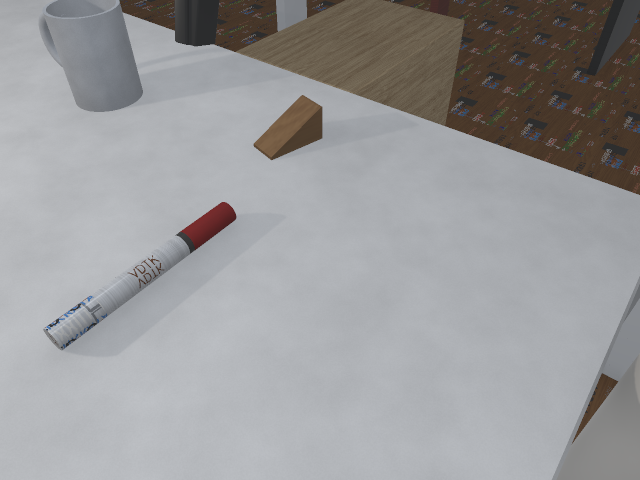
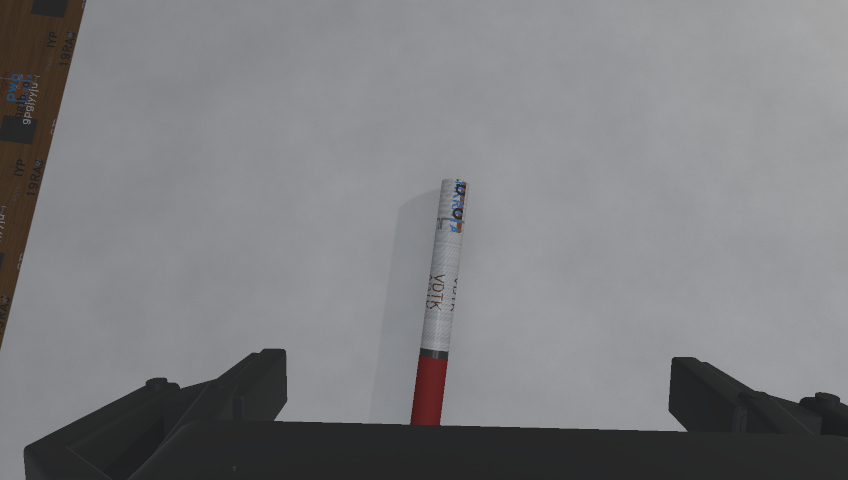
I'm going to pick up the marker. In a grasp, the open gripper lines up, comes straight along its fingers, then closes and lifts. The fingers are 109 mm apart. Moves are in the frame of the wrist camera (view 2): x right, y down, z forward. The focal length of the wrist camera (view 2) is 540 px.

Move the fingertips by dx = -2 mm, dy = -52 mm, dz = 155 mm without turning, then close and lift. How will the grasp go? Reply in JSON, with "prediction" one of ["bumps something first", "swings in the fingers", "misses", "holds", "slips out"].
{"prediction": "holds"}
